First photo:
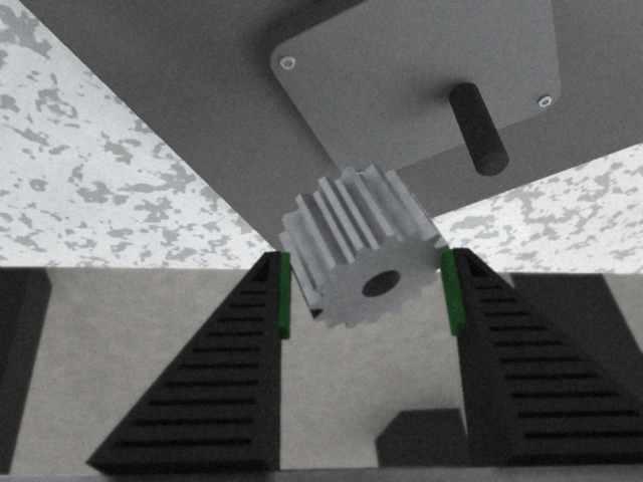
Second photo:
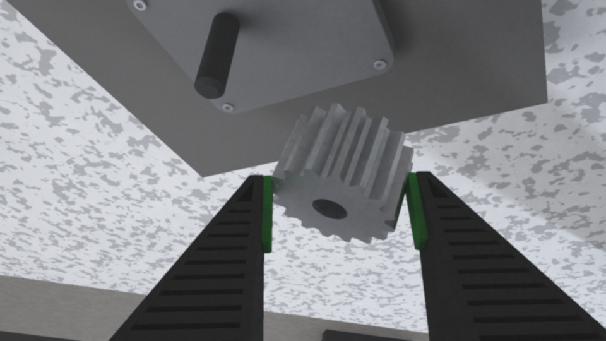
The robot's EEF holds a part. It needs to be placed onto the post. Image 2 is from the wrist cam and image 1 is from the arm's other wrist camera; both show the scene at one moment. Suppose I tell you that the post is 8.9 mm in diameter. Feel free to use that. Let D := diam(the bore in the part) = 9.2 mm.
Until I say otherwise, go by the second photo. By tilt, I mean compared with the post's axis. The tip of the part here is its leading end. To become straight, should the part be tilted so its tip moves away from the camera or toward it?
It should be tilted so its tip moves away from the camera.
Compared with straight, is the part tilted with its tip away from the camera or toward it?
It's tilted with its tip toward the camera.
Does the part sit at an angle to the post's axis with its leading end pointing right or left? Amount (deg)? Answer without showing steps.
15° right
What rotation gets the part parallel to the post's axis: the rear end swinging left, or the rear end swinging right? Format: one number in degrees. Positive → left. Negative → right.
-15
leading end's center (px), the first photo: [344, 218]
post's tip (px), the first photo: [494, 168]
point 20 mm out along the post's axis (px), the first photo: [518, 227]
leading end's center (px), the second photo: [352, 146]
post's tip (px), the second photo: [208, 91]
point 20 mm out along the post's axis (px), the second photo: [193, 146]
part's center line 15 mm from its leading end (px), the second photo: [336, 191]
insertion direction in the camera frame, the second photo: [0.08, -0.82, 0.57]
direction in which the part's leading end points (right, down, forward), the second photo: [0.34, -0.79, 0.51]
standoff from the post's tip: 1.45 cm
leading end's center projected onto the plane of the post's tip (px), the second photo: [353, 106]
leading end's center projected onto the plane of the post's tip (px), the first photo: [337, 174]
